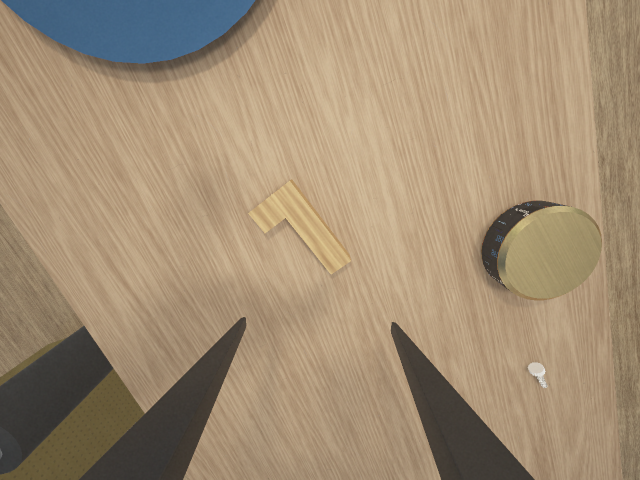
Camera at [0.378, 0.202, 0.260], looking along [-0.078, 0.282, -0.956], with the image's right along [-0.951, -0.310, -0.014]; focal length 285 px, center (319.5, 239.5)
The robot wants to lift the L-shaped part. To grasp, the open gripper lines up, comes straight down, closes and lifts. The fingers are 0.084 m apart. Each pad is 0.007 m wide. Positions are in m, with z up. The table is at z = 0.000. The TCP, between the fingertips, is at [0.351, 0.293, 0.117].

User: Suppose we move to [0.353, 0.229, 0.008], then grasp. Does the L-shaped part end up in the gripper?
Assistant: No.
